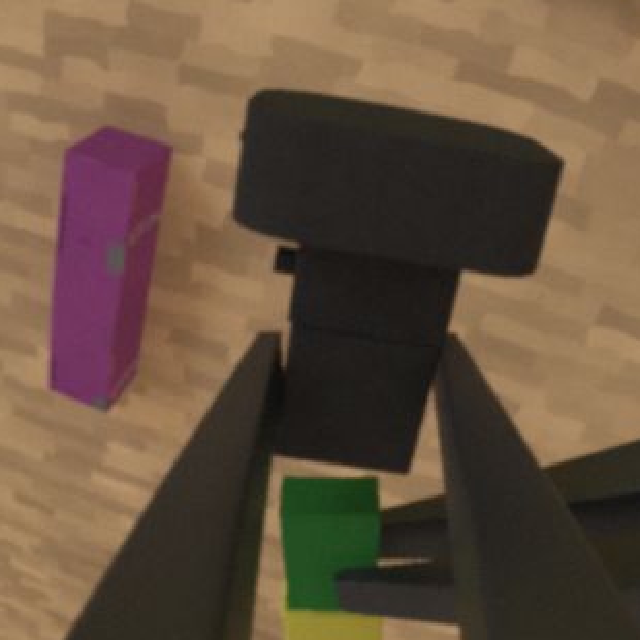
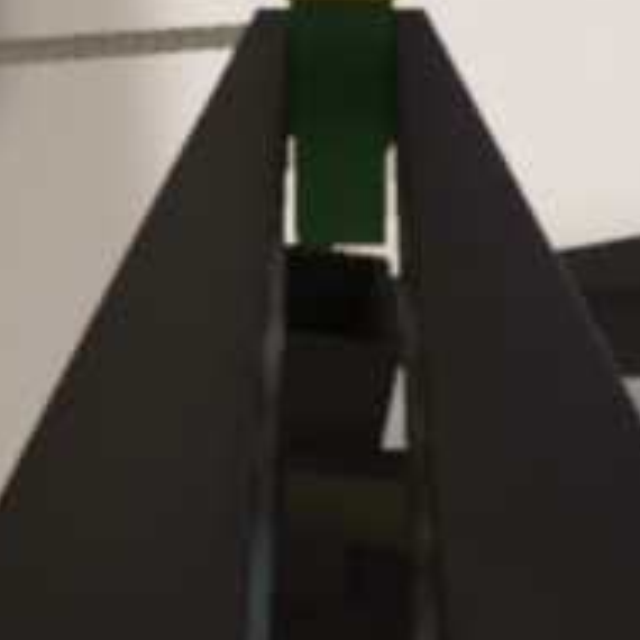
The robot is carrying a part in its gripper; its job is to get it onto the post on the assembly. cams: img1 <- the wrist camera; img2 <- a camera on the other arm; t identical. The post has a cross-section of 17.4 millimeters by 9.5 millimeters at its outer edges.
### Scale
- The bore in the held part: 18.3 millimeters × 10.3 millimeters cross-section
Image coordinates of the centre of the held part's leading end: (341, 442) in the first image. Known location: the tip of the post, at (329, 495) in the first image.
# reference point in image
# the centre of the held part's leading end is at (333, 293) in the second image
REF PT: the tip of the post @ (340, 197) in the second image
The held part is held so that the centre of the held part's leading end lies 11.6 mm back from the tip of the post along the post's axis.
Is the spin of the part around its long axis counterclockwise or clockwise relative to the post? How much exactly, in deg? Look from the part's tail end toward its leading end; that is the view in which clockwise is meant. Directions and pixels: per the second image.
Clockwise, 1 deg

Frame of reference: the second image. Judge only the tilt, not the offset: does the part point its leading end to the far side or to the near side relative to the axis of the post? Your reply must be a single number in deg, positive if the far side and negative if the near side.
+10

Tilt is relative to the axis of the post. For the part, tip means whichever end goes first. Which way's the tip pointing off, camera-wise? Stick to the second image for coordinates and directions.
Away from the camera.

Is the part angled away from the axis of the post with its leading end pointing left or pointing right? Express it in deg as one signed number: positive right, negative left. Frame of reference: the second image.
+9

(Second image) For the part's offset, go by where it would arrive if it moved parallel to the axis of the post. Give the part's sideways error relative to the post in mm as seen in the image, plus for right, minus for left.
-1 mm

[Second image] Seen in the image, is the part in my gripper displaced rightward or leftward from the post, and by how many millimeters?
Leftward, 1 mm

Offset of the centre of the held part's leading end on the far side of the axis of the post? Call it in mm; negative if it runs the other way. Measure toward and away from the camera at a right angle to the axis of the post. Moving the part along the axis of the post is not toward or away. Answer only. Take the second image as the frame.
-2

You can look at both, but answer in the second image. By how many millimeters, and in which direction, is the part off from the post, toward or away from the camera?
2 mm toward the camera

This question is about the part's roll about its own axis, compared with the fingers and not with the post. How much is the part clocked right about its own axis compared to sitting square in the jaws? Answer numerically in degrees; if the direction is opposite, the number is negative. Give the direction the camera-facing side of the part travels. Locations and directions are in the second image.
-1

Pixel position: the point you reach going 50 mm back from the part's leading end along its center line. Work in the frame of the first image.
(400, 143)

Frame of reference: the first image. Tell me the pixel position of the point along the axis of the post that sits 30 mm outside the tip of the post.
(326, 354)

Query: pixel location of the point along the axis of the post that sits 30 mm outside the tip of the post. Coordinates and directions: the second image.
(340, 398)

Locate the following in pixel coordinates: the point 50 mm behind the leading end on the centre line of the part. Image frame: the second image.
(275, 612)

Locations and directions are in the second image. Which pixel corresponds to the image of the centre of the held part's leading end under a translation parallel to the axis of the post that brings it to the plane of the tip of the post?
(333, 209)

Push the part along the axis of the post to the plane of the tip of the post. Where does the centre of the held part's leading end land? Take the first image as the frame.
(342, 491)

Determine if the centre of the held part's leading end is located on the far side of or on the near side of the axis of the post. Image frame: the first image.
Far side
